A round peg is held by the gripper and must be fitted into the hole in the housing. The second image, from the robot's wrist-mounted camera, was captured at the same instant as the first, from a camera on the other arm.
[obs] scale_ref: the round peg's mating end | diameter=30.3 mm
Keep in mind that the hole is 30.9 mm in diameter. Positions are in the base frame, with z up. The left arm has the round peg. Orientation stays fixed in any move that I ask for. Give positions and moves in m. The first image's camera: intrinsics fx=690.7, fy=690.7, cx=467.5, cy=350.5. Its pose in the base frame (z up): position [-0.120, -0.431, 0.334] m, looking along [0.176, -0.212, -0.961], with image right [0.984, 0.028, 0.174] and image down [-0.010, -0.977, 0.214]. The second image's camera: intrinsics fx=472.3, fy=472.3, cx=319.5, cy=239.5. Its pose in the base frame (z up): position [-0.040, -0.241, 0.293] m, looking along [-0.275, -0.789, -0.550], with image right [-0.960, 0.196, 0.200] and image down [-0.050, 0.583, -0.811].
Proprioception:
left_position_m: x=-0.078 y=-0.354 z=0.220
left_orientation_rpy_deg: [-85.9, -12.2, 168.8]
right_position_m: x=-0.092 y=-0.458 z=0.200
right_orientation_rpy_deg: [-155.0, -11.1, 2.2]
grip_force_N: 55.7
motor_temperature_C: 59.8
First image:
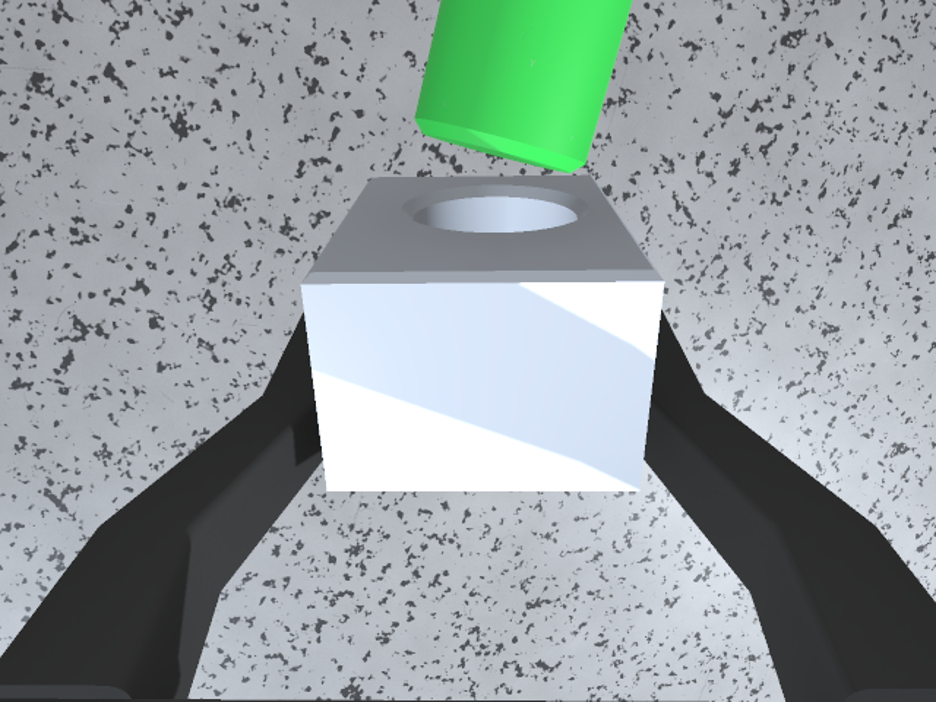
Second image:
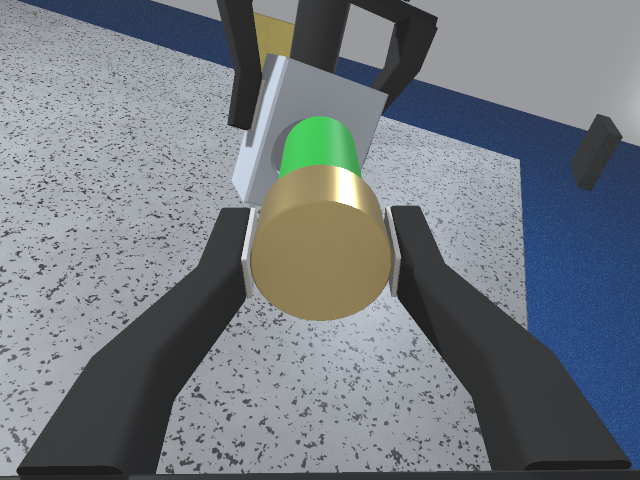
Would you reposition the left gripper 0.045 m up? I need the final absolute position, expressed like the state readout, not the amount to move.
x=-0.078 y=-0.354 z=0.265
